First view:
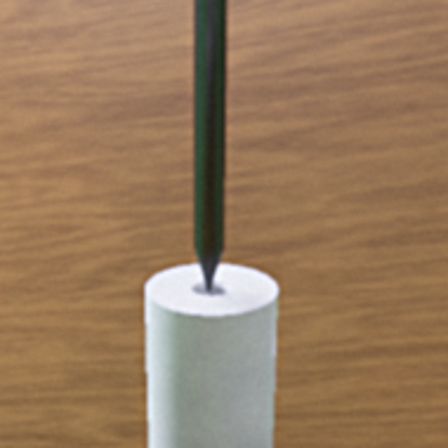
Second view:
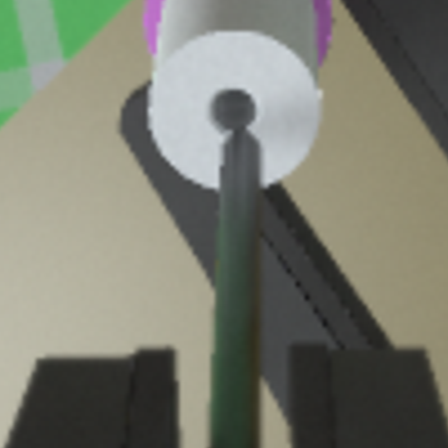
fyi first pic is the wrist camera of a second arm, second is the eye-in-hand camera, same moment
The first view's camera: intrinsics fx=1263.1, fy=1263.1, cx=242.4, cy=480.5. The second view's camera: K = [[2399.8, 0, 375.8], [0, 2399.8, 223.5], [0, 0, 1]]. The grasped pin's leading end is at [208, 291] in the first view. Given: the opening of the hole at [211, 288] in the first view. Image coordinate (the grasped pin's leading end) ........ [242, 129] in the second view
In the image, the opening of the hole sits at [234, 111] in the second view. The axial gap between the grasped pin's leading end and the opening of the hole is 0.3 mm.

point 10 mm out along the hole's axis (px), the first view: [212, 193]

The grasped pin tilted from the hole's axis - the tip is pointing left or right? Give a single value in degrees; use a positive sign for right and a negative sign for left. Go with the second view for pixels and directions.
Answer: 0
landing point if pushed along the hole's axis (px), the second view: [242, 128]
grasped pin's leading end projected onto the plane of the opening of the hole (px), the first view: [208, 293]

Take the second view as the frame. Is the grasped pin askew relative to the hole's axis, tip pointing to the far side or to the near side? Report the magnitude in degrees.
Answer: 0°

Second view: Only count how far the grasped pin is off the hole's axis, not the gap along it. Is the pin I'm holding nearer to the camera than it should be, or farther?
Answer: It's farther than it should be.

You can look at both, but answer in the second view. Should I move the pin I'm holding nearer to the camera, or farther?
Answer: I should move it nearer.
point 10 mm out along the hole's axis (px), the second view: [232, 157]
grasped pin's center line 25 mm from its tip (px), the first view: [210, 36]
